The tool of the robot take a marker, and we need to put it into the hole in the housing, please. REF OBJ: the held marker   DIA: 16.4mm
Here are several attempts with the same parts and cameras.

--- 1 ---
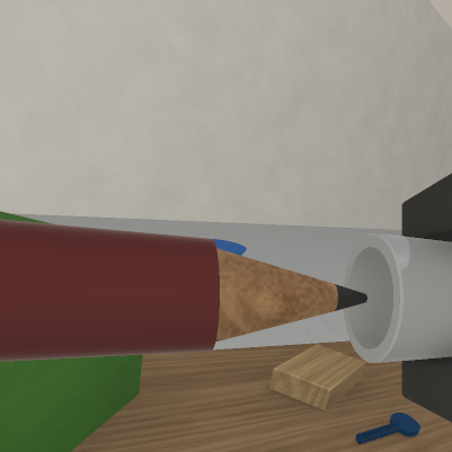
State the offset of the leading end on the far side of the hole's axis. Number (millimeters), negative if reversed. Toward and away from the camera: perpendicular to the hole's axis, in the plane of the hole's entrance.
-0.6

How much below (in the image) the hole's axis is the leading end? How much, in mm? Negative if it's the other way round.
0.0

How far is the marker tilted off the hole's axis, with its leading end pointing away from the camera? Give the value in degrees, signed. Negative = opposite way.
0

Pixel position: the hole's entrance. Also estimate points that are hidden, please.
x=368, y=298

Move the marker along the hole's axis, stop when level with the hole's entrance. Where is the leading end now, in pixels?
x=369, y=298

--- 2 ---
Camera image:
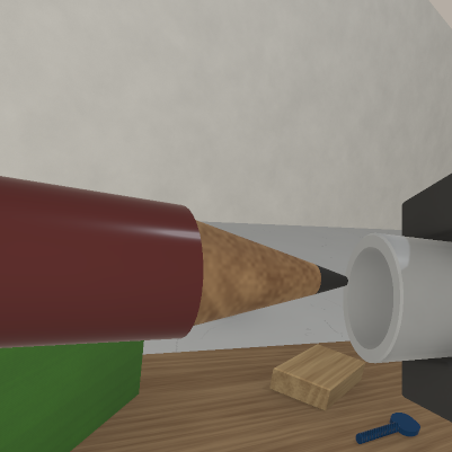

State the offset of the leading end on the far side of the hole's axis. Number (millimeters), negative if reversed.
-3.8

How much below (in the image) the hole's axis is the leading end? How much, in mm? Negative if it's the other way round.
-2.9

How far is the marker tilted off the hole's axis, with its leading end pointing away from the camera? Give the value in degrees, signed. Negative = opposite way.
+13

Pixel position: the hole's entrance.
x=368, y=298

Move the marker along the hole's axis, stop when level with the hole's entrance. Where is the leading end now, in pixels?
x=378, y=282

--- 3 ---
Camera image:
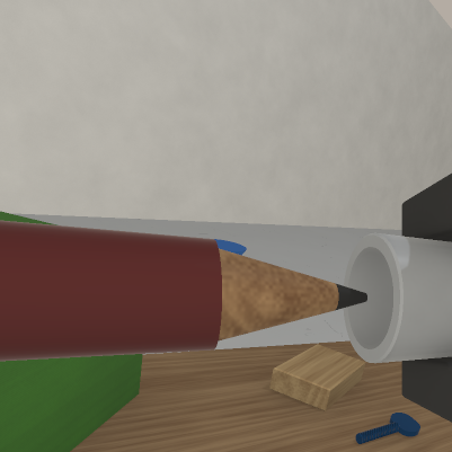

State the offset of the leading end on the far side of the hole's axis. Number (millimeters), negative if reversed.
0.0

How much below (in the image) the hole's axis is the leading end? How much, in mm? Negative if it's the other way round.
-0.1

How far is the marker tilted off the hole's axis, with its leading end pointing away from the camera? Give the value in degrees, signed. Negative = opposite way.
0

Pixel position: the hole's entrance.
x=368, y=298

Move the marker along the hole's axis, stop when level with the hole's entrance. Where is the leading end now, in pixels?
x=368, y=297

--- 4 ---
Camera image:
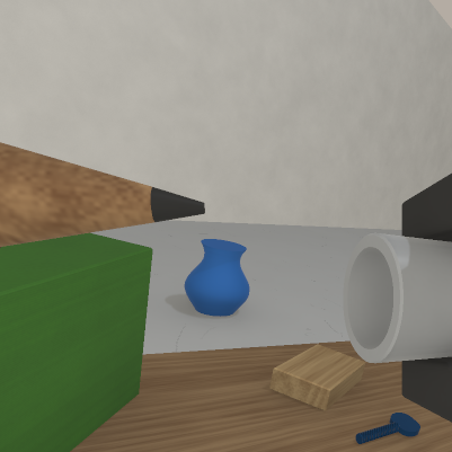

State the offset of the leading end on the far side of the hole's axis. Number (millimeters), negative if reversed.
+2.5

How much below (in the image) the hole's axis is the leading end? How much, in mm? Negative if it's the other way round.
-12.8

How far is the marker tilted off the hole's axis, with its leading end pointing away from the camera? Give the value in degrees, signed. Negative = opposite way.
-12

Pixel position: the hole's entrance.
x=368, y=298

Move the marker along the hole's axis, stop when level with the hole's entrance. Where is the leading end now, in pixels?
x=365, y=228

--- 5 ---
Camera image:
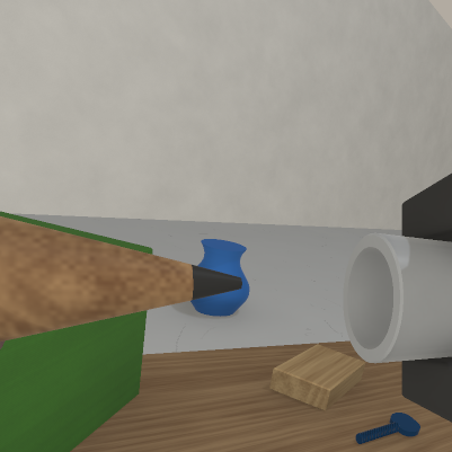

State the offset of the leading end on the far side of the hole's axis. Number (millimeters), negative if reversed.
-4.0

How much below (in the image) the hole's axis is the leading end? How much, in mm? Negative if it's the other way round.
-1.9

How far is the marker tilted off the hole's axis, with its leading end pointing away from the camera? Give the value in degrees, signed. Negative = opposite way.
-1

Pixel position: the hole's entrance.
x=368, y=298

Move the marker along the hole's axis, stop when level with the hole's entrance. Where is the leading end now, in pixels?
x=378, y=287

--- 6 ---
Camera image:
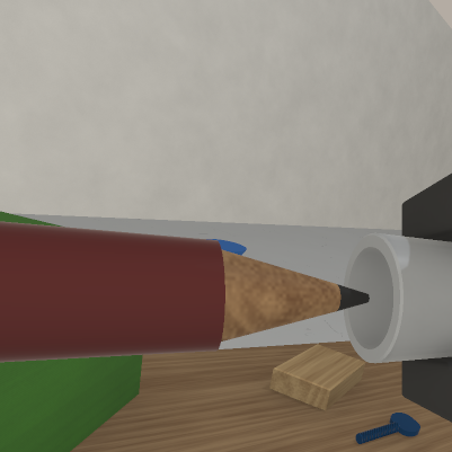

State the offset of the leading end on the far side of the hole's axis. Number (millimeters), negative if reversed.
0.0

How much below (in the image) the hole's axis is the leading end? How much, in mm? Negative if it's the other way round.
0.0

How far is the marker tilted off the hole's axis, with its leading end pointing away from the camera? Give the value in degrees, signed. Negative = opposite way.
0

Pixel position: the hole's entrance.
x=368, y=298

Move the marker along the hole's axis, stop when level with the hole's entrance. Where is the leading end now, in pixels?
x=368, y=298

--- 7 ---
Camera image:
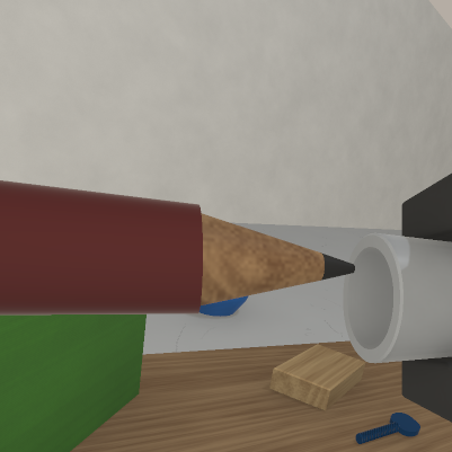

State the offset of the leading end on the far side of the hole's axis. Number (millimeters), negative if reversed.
+2.2

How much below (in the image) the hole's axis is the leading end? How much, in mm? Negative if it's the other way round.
-5.4

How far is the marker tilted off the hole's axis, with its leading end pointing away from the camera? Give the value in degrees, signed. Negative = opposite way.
-2

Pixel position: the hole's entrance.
x=368, y=298

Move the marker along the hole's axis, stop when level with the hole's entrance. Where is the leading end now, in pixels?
x=363, y=269

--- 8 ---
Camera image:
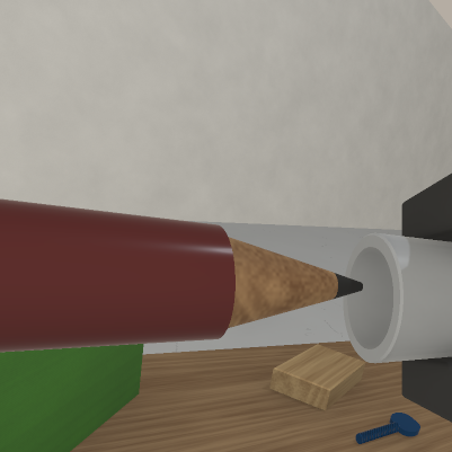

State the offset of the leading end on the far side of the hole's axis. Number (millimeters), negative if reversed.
+1.5

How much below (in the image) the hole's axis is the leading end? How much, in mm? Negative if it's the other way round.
-2.1

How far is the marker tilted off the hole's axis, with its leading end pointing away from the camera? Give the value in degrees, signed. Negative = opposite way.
+9

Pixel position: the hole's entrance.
x=368, y=298

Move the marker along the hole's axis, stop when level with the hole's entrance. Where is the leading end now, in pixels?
x=364, y=286
